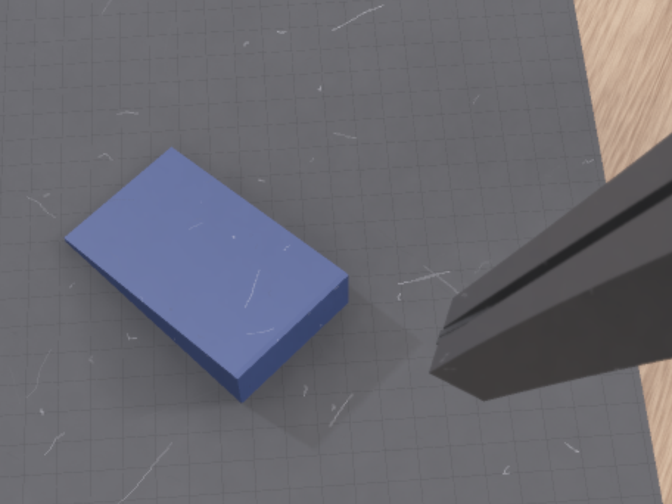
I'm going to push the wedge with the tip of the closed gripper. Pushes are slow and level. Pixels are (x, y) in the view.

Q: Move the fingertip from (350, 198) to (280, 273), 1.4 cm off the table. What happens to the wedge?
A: It slides, and turns clockwise by about 15° (seen from above).
